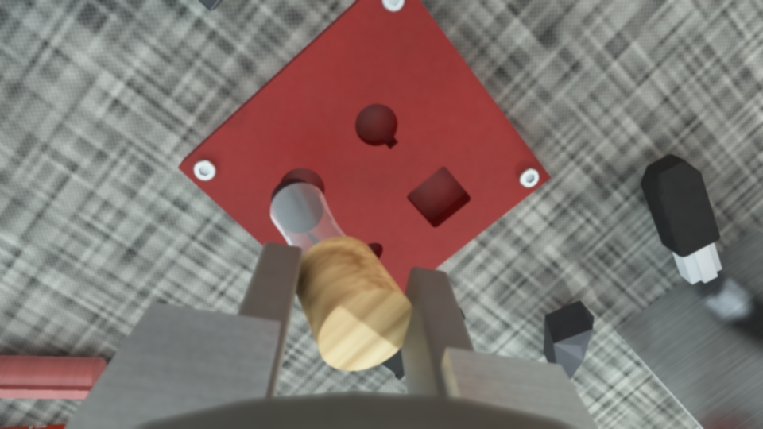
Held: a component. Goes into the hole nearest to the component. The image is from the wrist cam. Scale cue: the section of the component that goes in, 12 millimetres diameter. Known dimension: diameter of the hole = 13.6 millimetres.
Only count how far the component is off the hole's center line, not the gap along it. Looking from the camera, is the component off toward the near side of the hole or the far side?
Near side
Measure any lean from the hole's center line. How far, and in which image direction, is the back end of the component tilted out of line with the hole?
16° to the right
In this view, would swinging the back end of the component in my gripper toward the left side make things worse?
No
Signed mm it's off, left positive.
2.7 mm
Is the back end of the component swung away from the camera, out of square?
Yes
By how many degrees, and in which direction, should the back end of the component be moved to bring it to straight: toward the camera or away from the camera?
7°, toward the camera
